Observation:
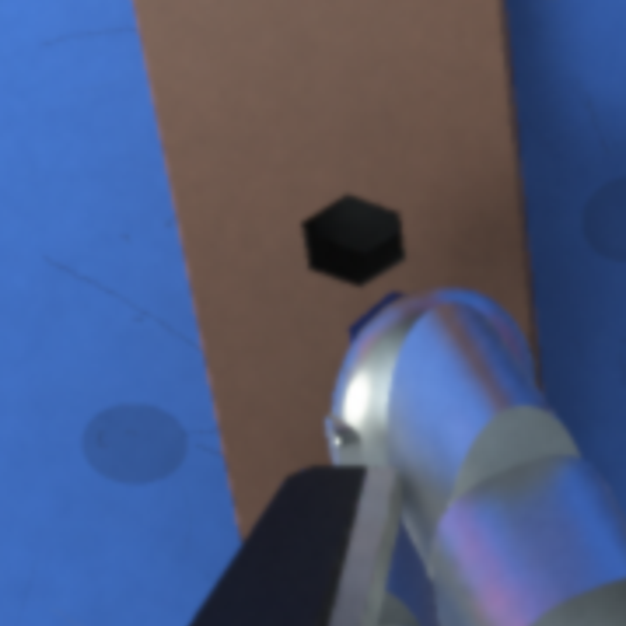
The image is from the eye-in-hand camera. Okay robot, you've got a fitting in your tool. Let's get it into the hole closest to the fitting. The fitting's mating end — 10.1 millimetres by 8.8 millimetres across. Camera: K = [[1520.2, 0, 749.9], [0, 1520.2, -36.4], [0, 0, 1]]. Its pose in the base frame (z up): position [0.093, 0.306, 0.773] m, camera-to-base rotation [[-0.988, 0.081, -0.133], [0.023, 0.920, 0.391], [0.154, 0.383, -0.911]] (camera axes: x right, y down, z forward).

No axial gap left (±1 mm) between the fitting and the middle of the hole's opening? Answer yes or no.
No
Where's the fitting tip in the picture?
(397, 334)
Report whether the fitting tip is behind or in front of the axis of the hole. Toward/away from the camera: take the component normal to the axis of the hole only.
Behind
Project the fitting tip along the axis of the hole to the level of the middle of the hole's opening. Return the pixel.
(405, 254)
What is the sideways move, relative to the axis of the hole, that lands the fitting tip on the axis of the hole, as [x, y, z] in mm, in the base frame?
[4.7, -2.2, 0.0]
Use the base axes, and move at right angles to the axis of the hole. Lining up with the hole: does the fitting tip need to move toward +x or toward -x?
+x
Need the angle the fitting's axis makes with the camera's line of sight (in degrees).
37.1
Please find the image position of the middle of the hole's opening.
(354, 241)
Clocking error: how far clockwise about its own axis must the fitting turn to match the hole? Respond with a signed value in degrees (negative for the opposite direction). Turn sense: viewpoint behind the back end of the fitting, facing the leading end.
-0.4
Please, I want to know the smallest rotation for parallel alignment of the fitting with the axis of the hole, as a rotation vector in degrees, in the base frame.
[0, 20, 0]
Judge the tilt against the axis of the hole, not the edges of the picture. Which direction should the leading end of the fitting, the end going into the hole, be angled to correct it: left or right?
right
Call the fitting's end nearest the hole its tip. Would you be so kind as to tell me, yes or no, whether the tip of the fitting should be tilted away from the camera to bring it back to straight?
No
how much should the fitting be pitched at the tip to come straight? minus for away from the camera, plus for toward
+4.8°
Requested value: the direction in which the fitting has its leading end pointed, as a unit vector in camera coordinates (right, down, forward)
[-0.49, -0.33, 0.81]
